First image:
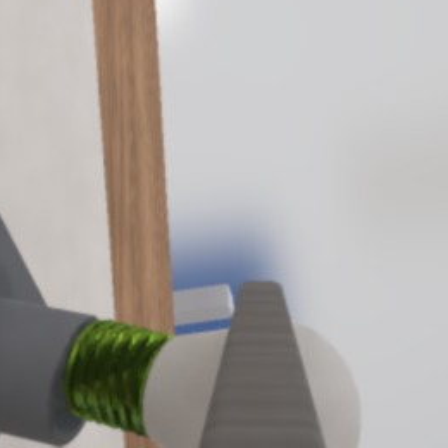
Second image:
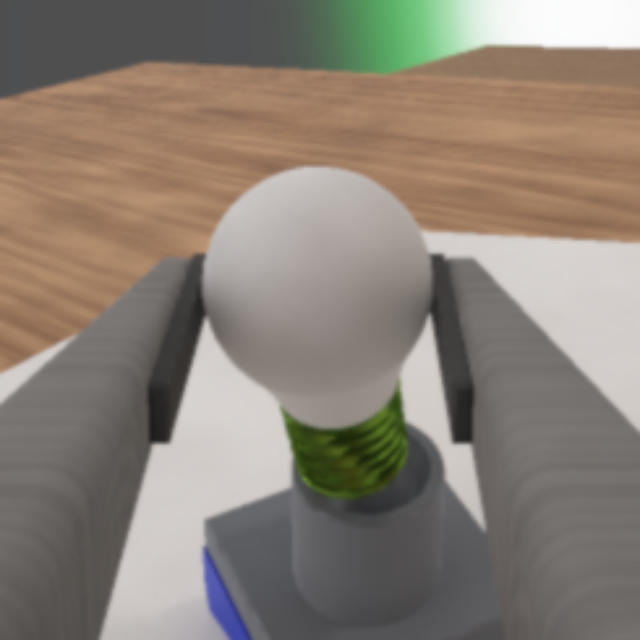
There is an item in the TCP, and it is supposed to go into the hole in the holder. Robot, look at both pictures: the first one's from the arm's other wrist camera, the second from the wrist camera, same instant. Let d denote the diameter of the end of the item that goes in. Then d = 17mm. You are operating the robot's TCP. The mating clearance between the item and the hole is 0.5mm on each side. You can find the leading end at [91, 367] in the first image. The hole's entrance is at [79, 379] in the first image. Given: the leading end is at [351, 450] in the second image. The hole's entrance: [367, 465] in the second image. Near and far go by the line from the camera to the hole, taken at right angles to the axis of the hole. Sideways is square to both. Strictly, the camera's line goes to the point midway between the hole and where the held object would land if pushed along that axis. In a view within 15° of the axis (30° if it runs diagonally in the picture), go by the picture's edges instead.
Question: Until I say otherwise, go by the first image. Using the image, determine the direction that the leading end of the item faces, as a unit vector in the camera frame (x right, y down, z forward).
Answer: [-0.89, -0.02, 0.46]

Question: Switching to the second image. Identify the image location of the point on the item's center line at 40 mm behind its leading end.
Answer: [313, 256]

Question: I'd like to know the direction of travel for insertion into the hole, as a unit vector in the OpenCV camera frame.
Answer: [0.00, 0.90, 0.44]

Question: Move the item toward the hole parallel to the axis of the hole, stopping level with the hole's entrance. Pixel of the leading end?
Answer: [351, 460]

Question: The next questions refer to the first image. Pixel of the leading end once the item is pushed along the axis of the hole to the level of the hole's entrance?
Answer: [81, 364]

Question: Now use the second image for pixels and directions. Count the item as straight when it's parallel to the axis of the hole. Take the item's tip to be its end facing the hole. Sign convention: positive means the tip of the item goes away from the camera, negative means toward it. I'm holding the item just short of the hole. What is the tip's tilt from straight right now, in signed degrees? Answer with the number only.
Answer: 11

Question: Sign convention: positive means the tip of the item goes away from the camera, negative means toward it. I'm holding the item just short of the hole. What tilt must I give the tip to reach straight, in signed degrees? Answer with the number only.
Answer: -11

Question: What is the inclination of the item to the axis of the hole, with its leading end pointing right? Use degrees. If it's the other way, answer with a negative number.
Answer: 7

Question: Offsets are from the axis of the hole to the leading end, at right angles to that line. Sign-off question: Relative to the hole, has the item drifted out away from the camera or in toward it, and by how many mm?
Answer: Out away from the camera, 1.0 mm

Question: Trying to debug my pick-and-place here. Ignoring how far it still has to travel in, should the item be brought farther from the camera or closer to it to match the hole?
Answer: Closer

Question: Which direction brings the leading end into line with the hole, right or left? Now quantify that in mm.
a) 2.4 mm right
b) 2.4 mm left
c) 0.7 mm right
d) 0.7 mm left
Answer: a

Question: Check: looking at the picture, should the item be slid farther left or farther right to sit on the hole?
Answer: Farther right
